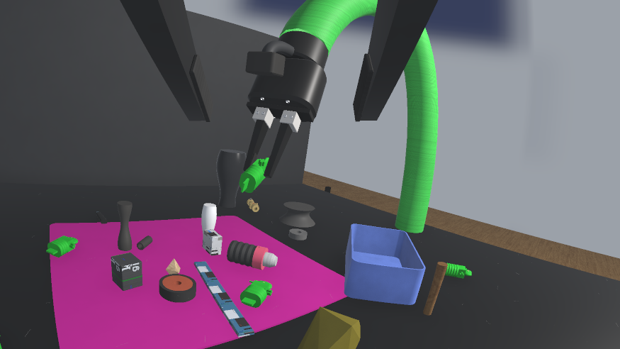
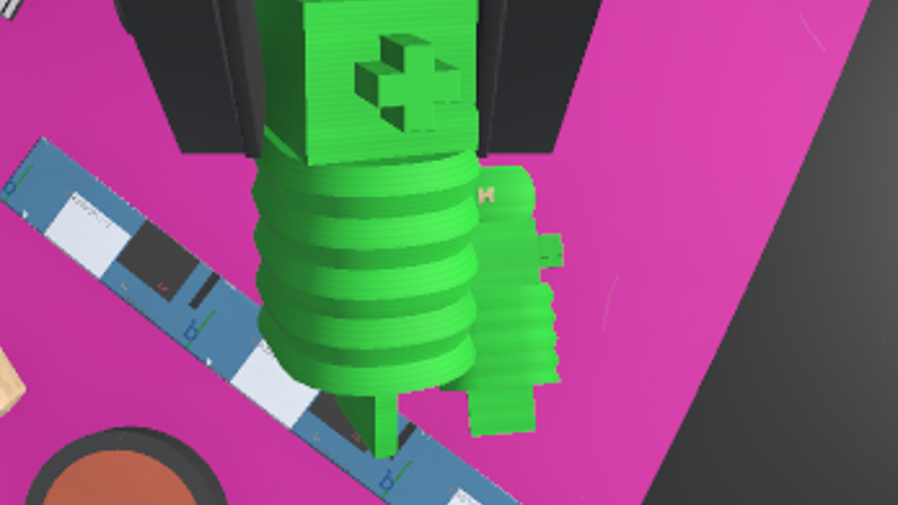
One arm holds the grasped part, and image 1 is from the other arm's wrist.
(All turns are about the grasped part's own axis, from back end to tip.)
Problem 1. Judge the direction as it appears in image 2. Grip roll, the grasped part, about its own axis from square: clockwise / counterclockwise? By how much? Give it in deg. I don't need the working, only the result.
20° counterclockwise
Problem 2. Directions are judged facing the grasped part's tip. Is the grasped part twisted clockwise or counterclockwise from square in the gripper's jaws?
Clockwise
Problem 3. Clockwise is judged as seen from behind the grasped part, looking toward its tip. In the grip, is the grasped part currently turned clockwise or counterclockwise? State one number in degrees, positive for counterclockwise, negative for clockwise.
20
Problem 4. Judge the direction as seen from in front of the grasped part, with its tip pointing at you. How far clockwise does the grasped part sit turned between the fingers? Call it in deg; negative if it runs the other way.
20
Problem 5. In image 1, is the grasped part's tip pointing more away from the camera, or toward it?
Toward
